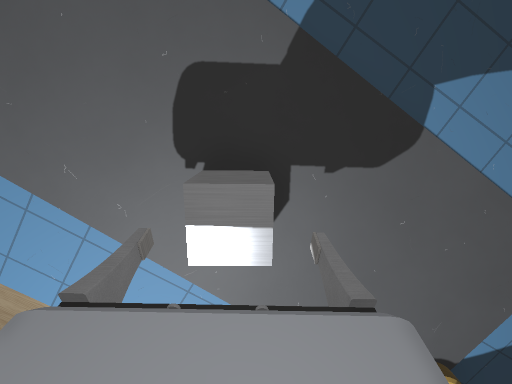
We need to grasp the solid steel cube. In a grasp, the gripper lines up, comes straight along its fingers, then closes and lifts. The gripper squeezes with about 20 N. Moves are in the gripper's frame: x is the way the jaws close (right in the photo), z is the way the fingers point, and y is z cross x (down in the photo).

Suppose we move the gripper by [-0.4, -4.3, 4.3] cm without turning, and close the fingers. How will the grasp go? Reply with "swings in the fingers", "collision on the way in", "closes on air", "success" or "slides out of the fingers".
closes on air

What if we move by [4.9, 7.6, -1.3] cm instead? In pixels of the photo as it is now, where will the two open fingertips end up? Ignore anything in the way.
[228, 326] and [362, 328]

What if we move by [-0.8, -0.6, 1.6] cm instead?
[148, 213] and [296, 217]
